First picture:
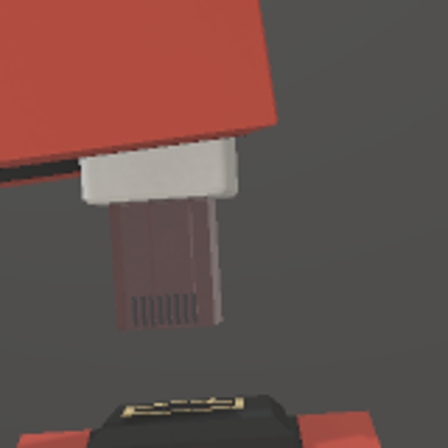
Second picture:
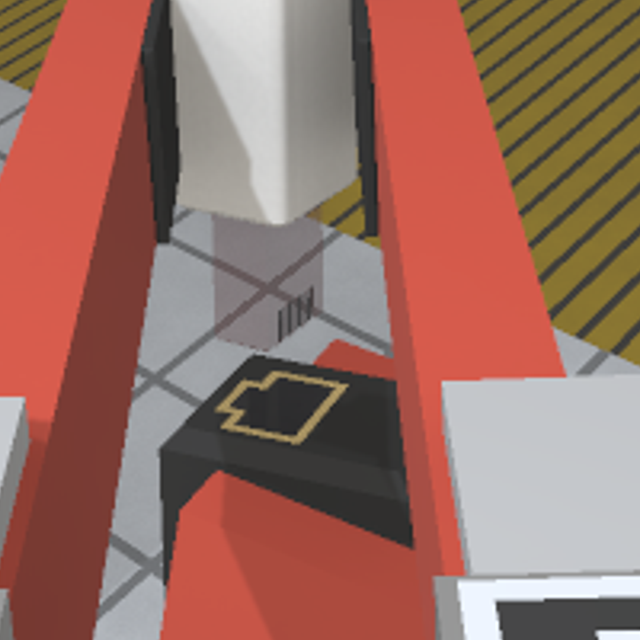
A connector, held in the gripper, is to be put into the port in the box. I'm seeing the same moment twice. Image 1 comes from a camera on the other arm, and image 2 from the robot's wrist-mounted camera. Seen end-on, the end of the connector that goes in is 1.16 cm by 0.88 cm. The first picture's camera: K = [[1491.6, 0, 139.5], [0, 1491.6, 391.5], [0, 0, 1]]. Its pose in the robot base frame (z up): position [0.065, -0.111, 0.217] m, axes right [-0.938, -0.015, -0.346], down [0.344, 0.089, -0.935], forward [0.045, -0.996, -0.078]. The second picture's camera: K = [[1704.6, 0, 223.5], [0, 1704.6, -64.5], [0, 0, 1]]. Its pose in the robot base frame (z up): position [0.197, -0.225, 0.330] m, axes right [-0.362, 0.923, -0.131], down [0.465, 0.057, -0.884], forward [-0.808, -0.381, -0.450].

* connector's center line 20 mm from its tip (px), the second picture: [267, 148]
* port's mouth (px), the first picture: [183, 407]
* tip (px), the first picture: [170, 327]
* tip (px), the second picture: [270, 326]
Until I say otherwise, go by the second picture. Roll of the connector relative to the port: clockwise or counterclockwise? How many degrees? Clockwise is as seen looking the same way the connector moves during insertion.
7 degrees clockwise
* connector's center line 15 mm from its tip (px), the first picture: [162, 200]
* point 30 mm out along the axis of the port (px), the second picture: [280, 143]
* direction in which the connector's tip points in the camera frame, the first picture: [0.06, 0.99, 0.09]
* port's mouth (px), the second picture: [286, 406]
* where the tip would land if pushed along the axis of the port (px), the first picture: [176, 406]
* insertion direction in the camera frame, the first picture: [0.08, 0.99, 0.09]
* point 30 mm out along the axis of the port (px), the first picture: [164, 152]
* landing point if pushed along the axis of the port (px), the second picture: [272, 407]
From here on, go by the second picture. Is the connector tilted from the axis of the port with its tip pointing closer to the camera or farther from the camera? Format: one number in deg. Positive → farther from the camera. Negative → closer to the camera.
-1
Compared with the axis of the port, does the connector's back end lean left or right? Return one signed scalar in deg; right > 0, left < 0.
0
